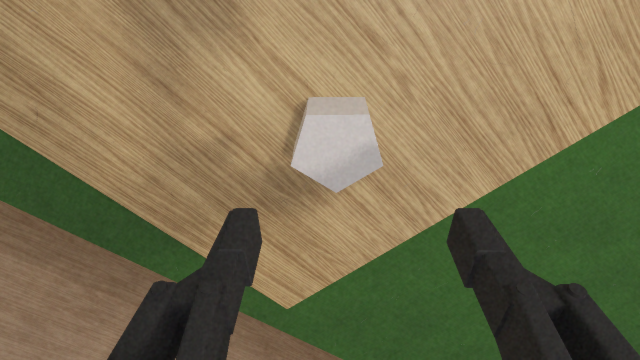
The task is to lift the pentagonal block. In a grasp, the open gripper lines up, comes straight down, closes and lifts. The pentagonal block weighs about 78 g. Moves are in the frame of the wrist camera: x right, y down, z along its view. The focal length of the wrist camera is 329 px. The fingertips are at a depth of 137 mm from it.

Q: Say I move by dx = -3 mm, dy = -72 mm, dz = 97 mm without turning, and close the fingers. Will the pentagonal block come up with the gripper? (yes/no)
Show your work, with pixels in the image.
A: Open fingertips: (280, 106) and (391, 105)
Their height above the table: 4 mm
Way in: clear.
The fingers overlap it by 27 mm from their tips.
Width at the pads: 48 mm
Once gripped, the pads press on it about 20° from head-on.
Weight: about 78 g
Center of mass: (336, 141), 24 mm horizontally from the middle of where it's gripped
The pads can hold that.
Answer: yes
